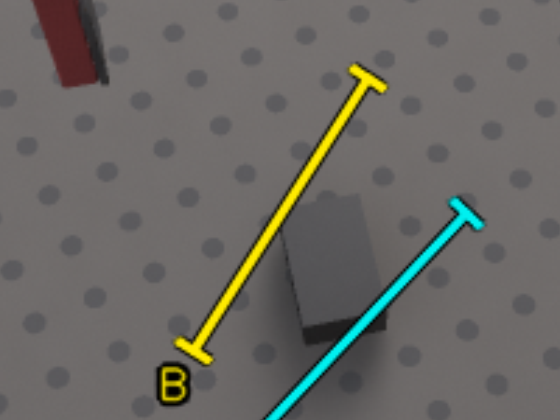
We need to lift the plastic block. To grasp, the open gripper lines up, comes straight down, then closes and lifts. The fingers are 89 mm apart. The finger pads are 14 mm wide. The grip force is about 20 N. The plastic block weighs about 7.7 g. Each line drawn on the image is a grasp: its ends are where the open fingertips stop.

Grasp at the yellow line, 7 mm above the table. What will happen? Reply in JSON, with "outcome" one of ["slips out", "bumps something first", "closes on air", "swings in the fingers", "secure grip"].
{"outcome": "slips out"}
